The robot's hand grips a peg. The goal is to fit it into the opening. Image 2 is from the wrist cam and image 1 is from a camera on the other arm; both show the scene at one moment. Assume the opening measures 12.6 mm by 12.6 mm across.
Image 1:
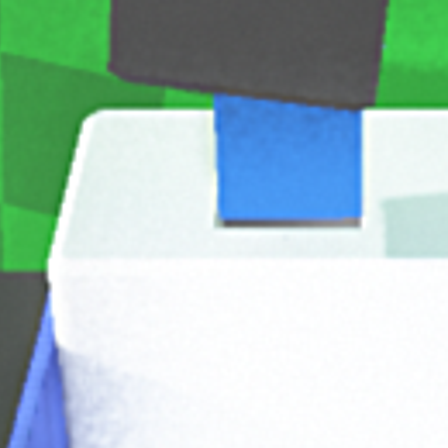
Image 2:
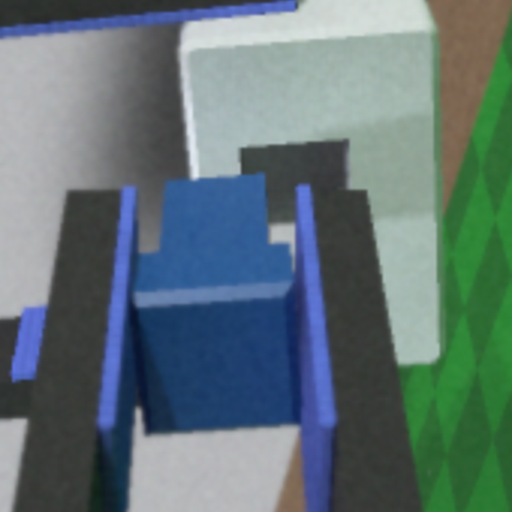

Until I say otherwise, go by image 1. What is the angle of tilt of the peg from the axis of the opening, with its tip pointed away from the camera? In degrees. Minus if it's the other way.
0.0
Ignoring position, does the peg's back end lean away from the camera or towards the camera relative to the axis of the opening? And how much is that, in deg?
0.0°
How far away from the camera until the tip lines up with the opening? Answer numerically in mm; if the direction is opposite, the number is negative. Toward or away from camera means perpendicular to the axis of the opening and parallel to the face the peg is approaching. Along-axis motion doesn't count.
+9.1
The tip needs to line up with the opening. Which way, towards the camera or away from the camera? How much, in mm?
away, 9.1 mm
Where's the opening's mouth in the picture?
(290, 193)
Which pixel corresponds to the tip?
(291, 183)
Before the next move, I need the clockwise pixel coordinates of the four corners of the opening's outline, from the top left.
(219, 158), (362, 158), (365, 229), (212, 229)
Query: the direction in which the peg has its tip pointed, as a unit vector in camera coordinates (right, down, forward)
[0.01, 0.83, 0.56]
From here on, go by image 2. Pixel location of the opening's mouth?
(297, 193)
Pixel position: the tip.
(219, 222)
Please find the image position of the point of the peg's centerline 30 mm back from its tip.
(217, 349)
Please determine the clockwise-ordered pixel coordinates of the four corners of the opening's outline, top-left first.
(238, 147), (348, 138), (354, 238), (247, 246)
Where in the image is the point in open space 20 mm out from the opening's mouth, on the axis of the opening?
(304, 269)
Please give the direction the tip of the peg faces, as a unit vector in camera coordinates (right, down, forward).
[0.01, -0.44, 0.90]
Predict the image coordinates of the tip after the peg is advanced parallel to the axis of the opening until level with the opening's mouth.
(219, 201)
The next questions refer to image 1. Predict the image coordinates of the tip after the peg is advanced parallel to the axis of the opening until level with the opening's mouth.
(292, 246)
